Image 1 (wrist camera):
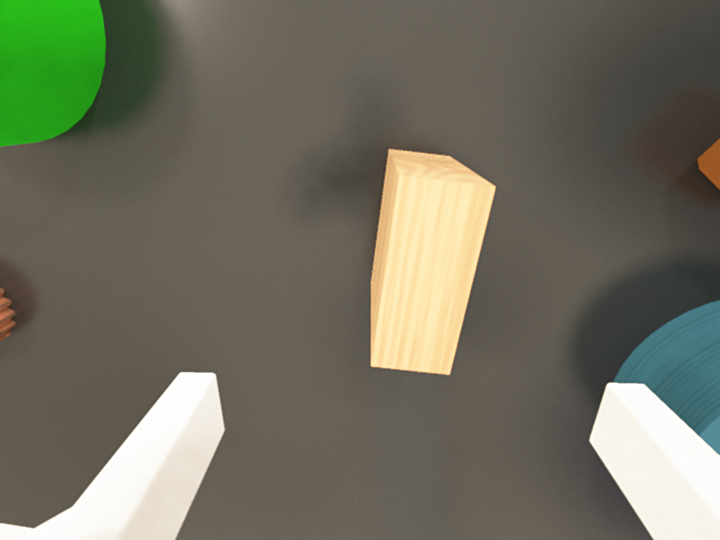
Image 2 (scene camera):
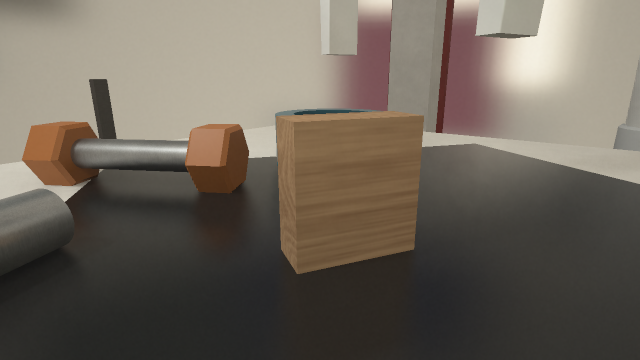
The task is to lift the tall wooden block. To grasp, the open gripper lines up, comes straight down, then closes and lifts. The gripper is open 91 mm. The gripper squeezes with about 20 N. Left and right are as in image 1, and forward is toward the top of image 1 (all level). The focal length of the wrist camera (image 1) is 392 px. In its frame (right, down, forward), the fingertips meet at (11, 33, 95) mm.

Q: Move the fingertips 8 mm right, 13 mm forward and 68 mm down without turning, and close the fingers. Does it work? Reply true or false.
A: true

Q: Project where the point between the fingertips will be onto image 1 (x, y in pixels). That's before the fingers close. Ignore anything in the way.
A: (414, 257)

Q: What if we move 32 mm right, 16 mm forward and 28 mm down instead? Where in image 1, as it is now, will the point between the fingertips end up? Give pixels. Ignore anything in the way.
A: (510, 298)

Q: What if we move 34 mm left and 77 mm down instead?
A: (311, 277)

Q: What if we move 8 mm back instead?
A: (405, 433)
